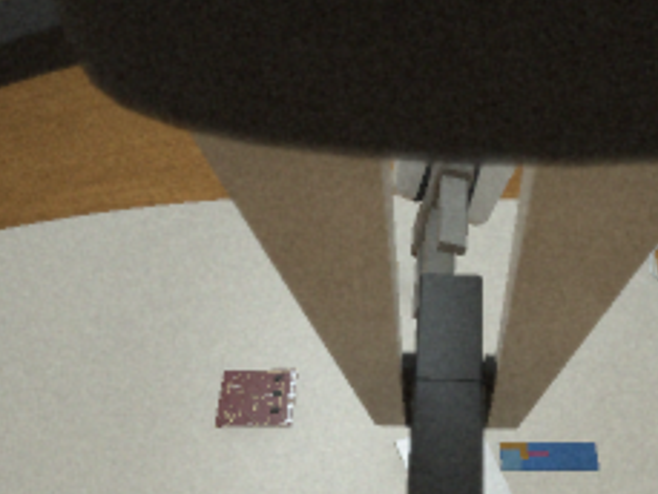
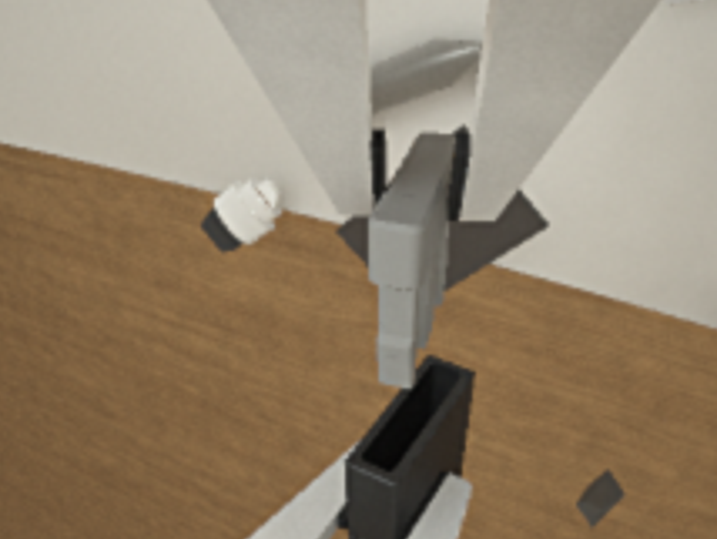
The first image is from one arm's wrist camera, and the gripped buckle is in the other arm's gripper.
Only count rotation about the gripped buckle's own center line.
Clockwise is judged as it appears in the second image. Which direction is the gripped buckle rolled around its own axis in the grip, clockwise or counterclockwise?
Clockwise

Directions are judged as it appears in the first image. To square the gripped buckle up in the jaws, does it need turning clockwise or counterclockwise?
Clockwise

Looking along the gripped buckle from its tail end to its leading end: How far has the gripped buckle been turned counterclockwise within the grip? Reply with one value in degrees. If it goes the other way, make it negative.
-13

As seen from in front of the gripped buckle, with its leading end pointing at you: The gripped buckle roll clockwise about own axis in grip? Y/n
No

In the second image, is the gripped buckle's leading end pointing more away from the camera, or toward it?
Away
